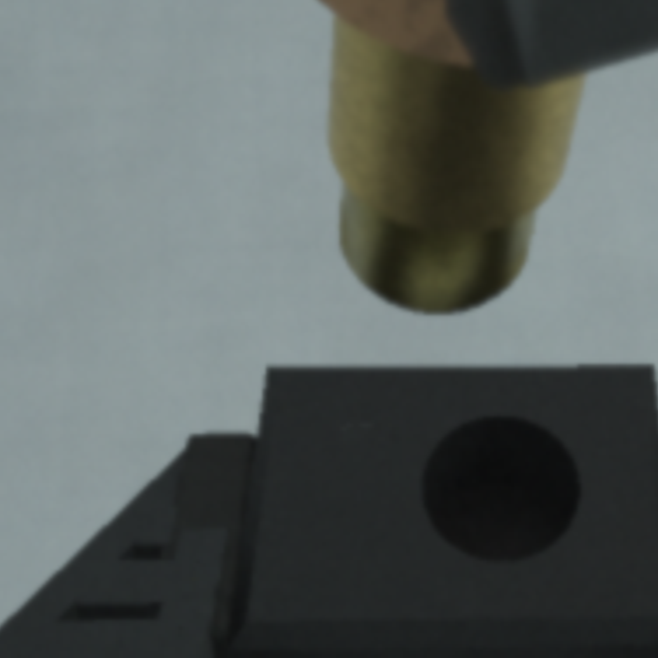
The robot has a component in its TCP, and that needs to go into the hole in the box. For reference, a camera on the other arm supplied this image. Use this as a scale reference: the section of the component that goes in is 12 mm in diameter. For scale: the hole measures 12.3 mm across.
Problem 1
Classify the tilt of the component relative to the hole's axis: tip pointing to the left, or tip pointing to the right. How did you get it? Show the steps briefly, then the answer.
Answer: Tip at [434, 237]
10 mm back along its center line: [449, 130]
If it were straight, that would be at [432, 122]
The difference has a component of 16.9 px to the right
At about 17.16 px/mm, that's 16.9 / 17.16 = 1.0 mm
Its tail end leans asin(1.0 / 10) = 6° that way, so its tip points to the left
So: Left
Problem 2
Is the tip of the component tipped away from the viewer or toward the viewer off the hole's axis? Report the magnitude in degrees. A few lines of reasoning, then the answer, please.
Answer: If it were straight, the component would be seen about 41° from end-on
It's seen about 38° from end-on
Its tail end leans 41 - 38 = 3° toward the viewer, so its tip points away from the viewer
So: 3° away
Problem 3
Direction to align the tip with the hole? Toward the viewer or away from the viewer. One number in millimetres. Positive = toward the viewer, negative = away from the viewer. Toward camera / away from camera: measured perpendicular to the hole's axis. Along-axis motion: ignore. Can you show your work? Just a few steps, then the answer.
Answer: Tip at [434, 237], hole at [501, 485]
Gap along the axis ≈ 30.0 mm
Pushed straight in, it lands at [437, 502]
Its miss has a component of 16.8 px toward the viewer
Scale that way ≈ 12.05 px/mm
Offset = 16.8 / 12.05 = 1.4 mm
So: -1.4
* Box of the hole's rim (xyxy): [421, 416, 580, 561]
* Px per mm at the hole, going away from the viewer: 11.9
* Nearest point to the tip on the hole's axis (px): [510, 221]
